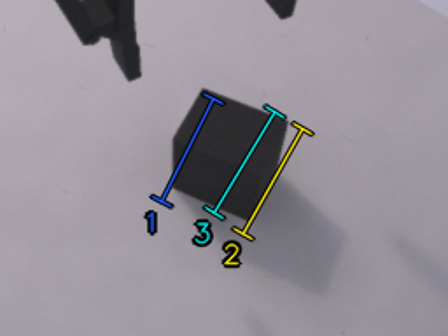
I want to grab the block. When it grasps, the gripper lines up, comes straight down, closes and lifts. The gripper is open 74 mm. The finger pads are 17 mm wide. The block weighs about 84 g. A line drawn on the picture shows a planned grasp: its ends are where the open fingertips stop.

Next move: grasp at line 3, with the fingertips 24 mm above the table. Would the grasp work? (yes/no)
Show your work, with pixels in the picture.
Open fingertips: (214, 212) and (274, 112)
Way in: clear.
The fingers overlap it by 27 mm from their tips.
Width at the pads: 37 mm
Once gripped, the pads press on it head-on.
Weight: about 84 g
Center of mass: (227, 156), 9 mm horizontally from the middle of where it's gripped
The pads can hold that.
Answer: yes
